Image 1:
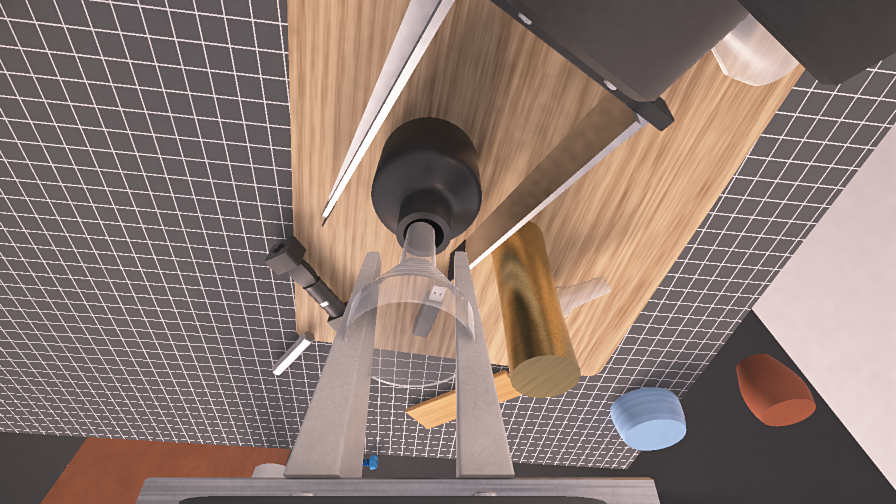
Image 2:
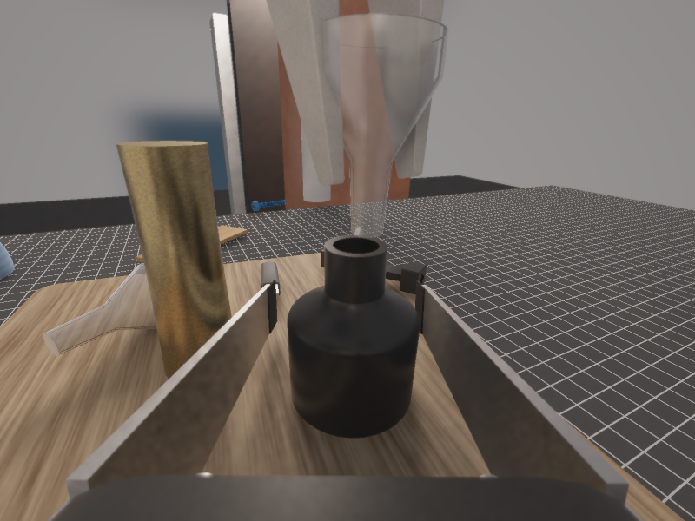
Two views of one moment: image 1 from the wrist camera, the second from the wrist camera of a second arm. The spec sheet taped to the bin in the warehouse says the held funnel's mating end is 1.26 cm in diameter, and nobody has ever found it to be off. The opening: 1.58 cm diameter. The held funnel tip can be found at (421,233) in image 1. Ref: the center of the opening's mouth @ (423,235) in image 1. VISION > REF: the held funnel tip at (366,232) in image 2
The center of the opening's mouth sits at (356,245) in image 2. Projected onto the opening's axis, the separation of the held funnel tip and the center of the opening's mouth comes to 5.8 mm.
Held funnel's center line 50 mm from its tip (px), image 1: (410,337)
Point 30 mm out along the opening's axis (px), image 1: (419,288)
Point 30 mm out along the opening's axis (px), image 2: (359,151)
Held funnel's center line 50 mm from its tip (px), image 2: (377,50)
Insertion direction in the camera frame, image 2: [-0.02, 0.92, 0.39]
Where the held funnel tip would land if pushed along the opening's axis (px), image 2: (366,249)
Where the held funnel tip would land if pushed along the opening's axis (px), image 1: (421,224)
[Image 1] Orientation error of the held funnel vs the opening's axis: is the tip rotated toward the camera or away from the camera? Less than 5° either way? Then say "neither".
neither
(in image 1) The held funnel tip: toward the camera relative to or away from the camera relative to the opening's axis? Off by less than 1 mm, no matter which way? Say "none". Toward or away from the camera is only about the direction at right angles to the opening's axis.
Toward
